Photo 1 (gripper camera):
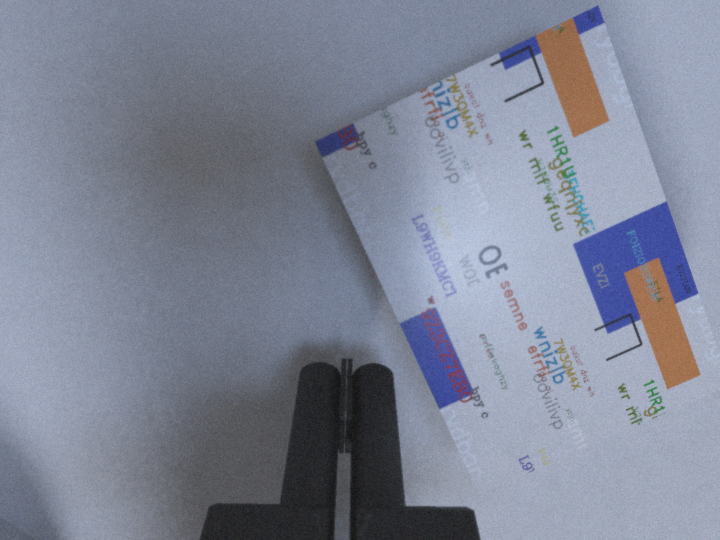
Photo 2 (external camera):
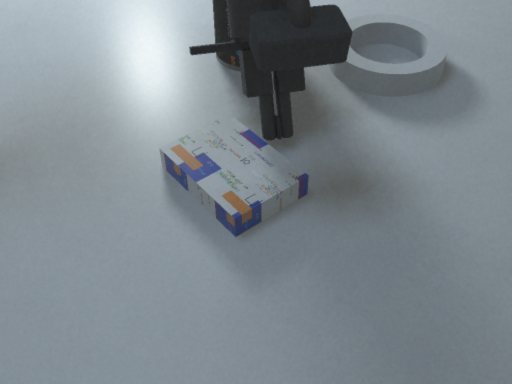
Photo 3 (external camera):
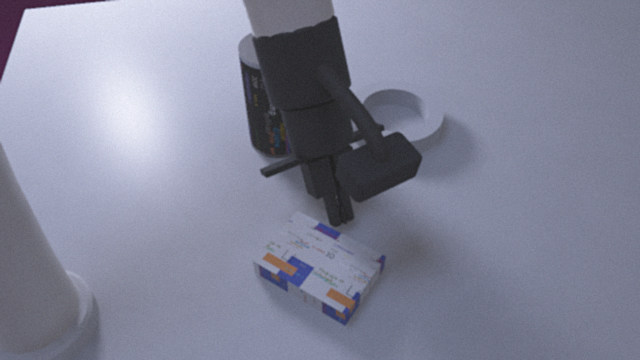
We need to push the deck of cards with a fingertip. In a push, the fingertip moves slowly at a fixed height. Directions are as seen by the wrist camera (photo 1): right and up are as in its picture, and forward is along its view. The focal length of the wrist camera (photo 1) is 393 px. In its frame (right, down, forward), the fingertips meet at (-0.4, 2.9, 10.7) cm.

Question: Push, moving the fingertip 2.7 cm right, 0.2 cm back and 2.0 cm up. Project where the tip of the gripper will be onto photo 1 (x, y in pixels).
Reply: (447, 304)

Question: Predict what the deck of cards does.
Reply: It slides along with almost no turn.

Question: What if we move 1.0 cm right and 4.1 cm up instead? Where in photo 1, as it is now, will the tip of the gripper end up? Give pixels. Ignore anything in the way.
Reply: (383, 223)

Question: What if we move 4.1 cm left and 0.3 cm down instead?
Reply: (194, 386)

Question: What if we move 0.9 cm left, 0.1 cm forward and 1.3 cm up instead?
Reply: (312, 326)

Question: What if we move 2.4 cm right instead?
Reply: (434, 376)

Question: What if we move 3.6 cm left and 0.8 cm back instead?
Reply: (204, 384)

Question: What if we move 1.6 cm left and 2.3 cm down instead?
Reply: (286, 462)

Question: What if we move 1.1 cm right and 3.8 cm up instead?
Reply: (388, 237)
